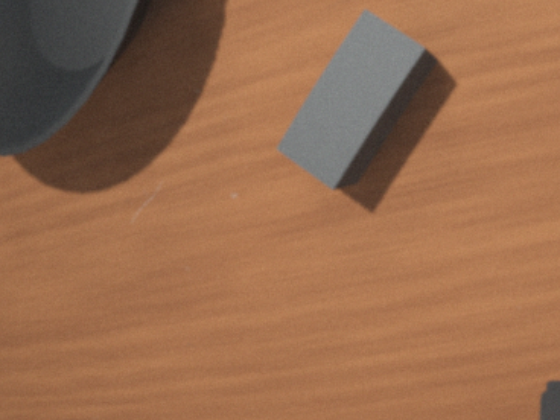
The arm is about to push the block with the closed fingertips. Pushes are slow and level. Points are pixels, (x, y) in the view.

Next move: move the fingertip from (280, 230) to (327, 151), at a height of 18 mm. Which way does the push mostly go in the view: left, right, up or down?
up

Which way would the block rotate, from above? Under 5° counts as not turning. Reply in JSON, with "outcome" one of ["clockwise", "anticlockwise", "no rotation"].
{"outcome": "no rotation"}
